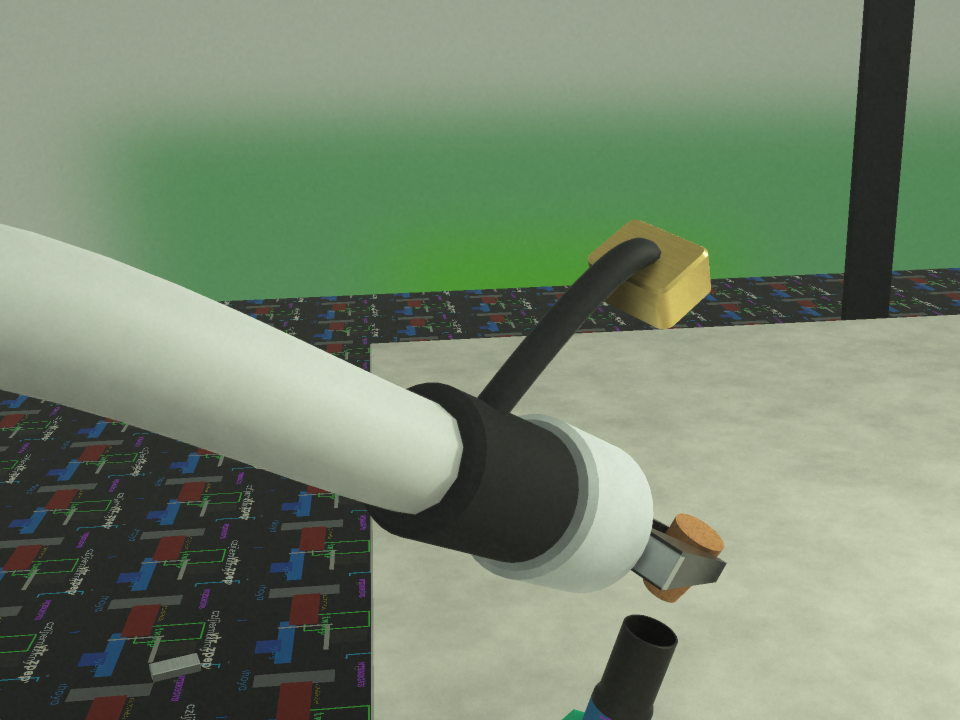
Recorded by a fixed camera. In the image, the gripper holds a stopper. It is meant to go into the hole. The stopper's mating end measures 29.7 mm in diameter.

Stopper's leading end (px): (659, 588)
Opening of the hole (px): (650, 630)
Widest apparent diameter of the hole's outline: 53 px
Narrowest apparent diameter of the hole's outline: 24 px
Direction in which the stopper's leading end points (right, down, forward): [-0.46, 0.81, 0.35]
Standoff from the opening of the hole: 28.2 mm
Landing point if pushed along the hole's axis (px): (644, 630)
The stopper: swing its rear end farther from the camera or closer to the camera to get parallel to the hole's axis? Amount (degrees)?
1 deg farther
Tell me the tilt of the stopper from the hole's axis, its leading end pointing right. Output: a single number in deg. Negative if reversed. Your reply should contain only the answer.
-12
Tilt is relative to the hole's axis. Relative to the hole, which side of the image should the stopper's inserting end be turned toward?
Right
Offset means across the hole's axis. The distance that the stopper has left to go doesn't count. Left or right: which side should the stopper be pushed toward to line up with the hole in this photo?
right
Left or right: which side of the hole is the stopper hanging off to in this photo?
left
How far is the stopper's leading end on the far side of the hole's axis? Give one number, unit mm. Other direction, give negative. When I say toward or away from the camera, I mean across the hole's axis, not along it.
-2.8
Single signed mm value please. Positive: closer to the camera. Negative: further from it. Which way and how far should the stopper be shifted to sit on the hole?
-2.8
